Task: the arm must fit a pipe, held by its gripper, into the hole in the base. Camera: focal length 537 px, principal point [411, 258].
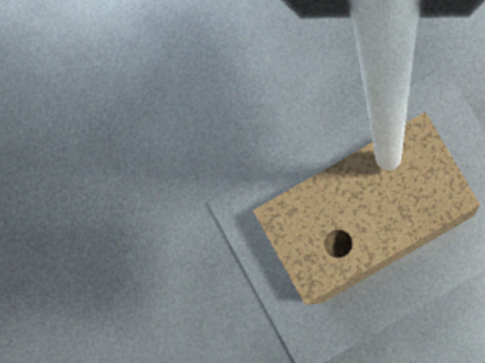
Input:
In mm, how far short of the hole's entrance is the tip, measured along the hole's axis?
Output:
Hard to tell when looking along the axis: probably 2 to 19 mm. A side view would help.
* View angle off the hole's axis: 11°
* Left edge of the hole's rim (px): [324, 243]
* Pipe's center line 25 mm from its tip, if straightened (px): [379, 129]
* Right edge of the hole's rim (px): [352, 243]
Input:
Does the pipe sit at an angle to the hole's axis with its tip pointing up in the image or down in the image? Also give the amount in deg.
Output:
Up, 4°
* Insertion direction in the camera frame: [0.04, 0.06, 1.00]
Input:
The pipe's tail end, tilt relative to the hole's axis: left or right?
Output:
Right
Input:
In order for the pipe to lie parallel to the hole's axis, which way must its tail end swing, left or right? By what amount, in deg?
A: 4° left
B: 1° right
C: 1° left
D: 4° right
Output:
A
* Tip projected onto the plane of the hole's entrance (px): [391, 165]
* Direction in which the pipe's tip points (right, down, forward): [-0.04, -0.02, 1.00]
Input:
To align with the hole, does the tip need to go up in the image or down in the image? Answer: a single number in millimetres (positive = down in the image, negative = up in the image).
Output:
22.5
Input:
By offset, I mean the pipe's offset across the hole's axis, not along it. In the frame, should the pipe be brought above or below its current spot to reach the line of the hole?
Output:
Below
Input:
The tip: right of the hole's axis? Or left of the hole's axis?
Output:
Right
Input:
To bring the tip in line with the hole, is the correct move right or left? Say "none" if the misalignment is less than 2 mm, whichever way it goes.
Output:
Left
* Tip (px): [388, 157]
